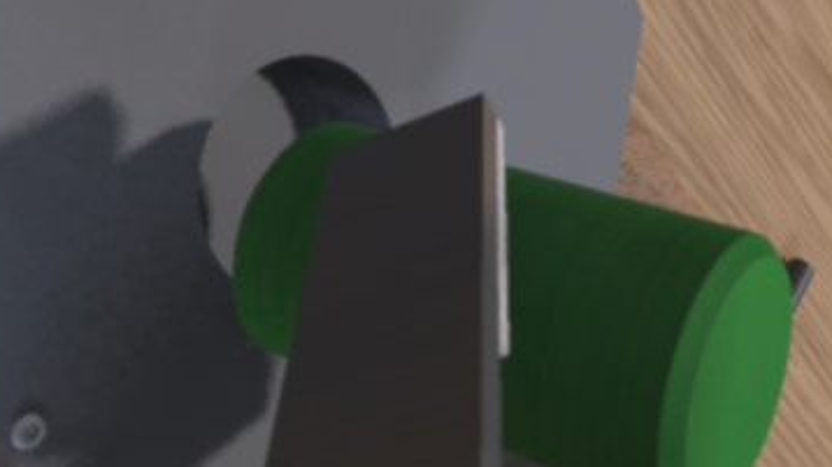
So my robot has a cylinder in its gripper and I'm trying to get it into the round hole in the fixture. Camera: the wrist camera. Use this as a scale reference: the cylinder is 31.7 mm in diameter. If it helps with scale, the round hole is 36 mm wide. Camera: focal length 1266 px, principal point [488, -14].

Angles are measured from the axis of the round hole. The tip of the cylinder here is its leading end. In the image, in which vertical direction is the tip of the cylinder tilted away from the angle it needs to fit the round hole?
Up

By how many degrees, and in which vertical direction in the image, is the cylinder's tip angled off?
7° up

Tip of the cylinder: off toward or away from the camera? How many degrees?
Toward, 13°

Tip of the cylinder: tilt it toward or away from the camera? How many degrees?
Away, 13°

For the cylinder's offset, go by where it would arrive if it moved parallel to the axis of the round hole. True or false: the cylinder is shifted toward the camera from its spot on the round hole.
True

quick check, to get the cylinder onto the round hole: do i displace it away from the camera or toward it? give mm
away from the camera, 6.7 mm

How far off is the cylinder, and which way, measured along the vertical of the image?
7.7 mm toward the bottom

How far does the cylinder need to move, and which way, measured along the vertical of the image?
7.7 mm toward the top

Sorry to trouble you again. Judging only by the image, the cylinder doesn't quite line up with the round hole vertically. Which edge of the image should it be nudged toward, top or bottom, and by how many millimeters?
Top, 7.7 mm
